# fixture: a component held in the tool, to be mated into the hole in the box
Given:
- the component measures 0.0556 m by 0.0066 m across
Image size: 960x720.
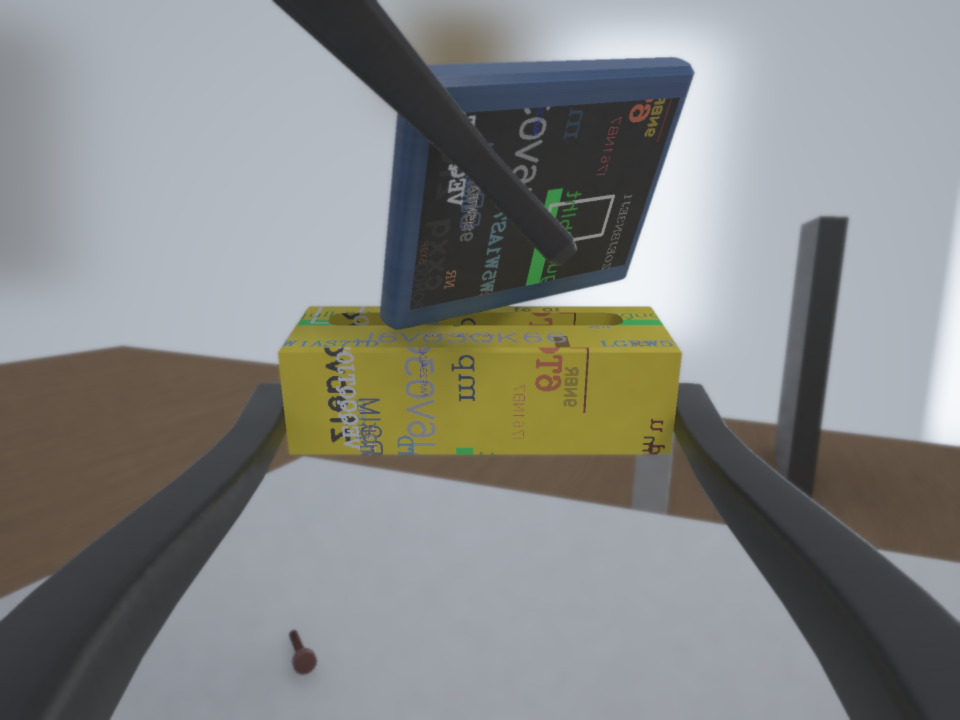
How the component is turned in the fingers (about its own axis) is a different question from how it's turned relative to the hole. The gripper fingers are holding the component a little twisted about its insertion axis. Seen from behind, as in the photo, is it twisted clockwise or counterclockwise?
Counterclockwise

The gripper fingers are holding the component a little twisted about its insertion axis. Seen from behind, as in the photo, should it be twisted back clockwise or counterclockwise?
Clockwise

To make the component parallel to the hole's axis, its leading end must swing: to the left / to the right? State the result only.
right

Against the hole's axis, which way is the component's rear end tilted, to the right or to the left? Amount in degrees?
right, 9°

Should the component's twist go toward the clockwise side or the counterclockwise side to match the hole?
clockwise

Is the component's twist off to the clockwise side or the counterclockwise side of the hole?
counterclockwise

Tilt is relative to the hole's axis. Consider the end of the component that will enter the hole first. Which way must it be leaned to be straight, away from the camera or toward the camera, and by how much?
Toward the camera, 16°

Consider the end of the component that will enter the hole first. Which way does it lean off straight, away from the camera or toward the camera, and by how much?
Away from the camera, 16°

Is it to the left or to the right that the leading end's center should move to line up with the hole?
left

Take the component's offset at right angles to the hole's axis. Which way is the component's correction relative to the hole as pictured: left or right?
Left

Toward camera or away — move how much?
4.3 mm toward the camera.
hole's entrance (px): [475, 318]
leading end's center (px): [512, 297]
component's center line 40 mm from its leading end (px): [557, 94]
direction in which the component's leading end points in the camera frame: [-0.15, 0.76, 0.63]
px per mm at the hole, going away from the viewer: 1.8
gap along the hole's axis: 3.0 mm
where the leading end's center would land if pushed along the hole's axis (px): [511, 311]
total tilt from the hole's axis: 19°
